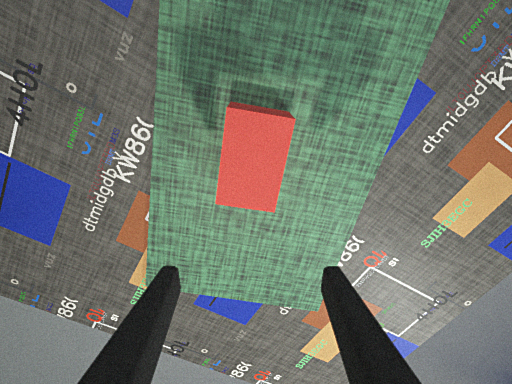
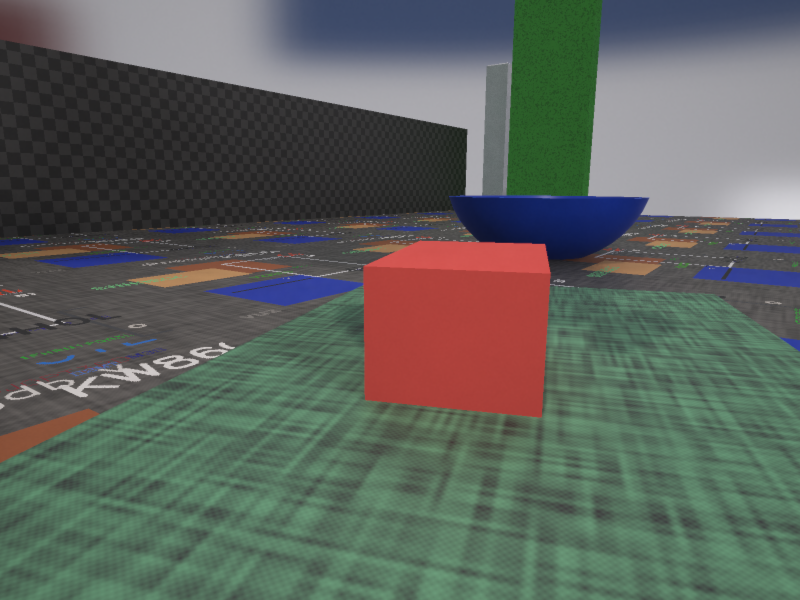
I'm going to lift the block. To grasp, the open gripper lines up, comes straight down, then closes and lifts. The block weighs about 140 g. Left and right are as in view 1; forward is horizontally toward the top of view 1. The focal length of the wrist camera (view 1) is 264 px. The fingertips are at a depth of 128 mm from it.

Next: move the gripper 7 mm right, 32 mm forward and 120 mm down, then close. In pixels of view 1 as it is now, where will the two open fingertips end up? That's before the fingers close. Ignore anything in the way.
(218, 147) and (300, 148)

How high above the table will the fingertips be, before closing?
17 mm

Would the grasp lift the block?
Yes.

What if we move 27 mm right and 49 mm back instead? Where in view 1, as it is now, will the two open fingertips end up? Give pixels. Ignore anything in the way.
(238, 345) and (361, 345)

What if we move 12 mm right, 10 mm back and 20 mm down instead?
(211, 266) and (332, 266)
